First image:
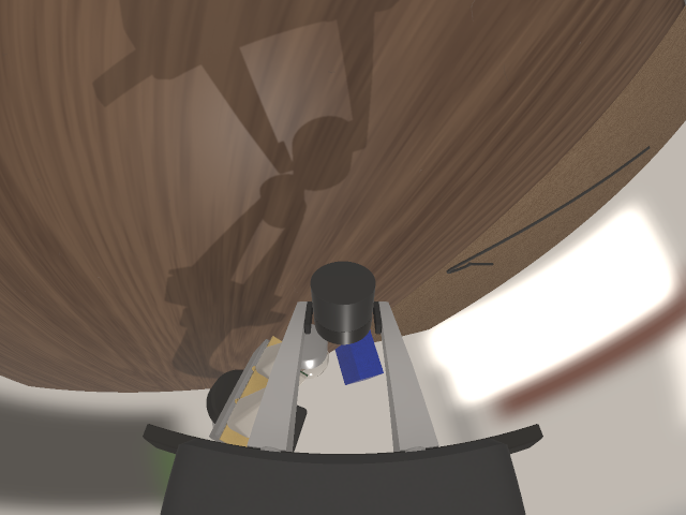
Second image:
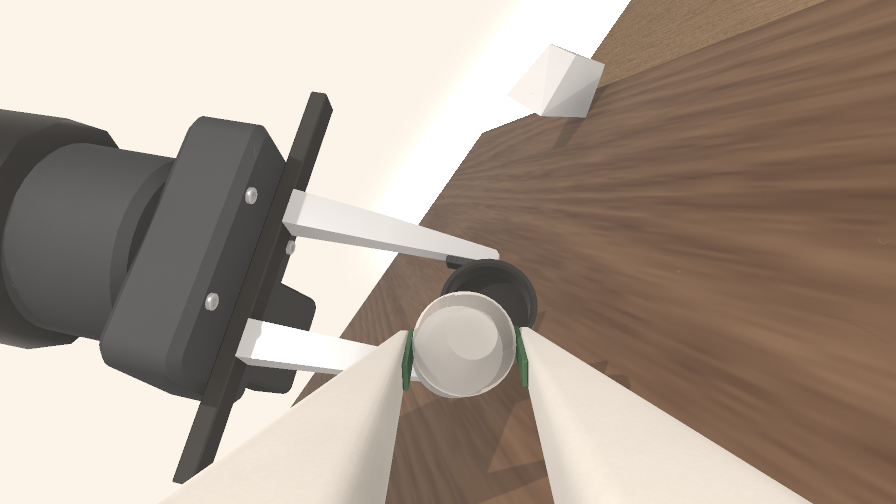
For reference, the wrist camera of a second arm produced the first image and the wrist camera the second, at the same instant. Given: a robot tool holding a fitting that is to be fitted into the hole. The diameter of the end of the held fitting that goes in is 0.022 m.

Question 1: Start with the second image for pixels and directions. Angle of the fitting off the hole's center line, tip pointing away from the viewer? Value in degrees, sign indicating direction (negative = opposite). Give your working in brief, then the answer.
Tip at [453, 355]
30 mm back along its center line: [469, 337]
If it were straight, that would be at [450, 323]
The difference has a component of 12.7 px toward the viewer
At about 4.36 px/mm, that's 12.7 / 4.36 = 2.9 mm
Its rear end leans asin(2.9 / 30) = 6° that way, so its tip points away from the viewer
So: 6
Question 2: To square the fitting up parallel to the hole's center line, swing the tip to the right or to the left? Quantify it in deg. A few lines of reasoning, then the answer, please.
Tip at [453, 355]
30 mm back along its center line: [469, 337]
If it were straight, that would be at [450, 323]
The difference has a component of 19.2 px to the right
At about 4.5 px/mm, that's 19.2 / 4.5 = 4.3 mm
Its rear end leans asin(4.3 / 30) = 8° that way, so its tip points to the left
So: 8 degrees right
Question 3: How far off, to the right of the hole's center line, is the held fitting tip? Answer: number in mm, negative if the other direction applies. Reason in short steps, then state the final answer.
Tip at [453, 355], hole at [488, 304]
Gap along the axis ≈ 8.8 mm
Pushed straight in, it lands at [454, 363]
Its miss has a component of 33.9 px to the left
Scale that way ≈ 3.6 px/mm
Offset = 33.9 / 3.6 = 9.4 mm
So: -9.4
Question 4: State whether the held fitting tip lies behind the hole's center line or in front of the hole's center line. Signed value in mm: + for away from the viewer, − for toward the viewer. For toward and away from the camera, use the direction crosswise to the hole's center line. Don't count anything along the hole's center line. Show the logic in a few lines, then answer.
The second image: tip at [453, 355], hole at [488, 304]
The first image: tip at [305, 341], hole at [343, 321]
Let g be the gap along the axis, d the offset away from the second image's camera, and s the offset to the right in the second image
s ≈ -9.4 mm
In the second image it looks -14.1 mm out along the axis: 0.31 g + 0.95 d + 0.07 s = -14.1
In the first image it looks 10.0 mm out along the axis: 0.64 g + 0.16 d - 0.75 s = 10.0
Solving: g = 8.9 mm, d = -17.0 mm
So: -17.0
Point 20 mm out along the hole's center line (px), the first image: [343, 345]
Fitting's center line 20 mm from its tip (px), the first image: [307, 356]
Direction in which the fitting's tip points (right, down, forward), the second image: [-0.11, 0.28, 0.95]
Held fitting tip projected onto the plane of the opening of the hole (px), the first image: [304, 330]
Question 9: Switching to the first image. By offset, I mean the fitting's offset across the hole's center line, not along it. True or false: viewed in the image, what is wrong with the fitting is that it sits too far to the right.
False
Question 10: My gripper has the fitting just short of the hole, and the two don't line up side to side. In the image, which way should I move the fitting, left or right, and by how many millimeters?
Right, 19.1 mm
